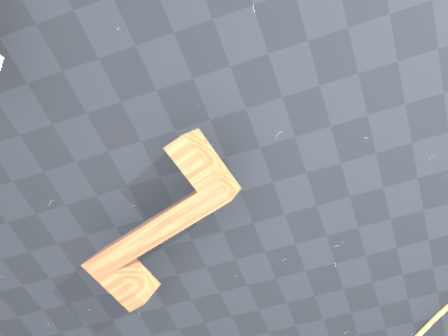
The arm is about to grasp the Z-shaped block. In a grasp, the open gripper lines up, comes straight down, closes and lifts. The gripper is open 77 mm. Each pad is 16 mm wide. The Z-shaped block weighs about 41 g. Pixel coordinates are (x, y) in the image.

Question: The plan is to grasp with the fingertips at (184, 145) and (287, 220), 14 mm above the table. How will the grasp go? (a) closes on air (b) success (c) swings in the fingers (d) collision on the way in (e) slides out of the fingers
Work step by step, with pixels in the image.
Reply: Way in: a finger hits the Z-shaped block at (182, 137).
Answer: d
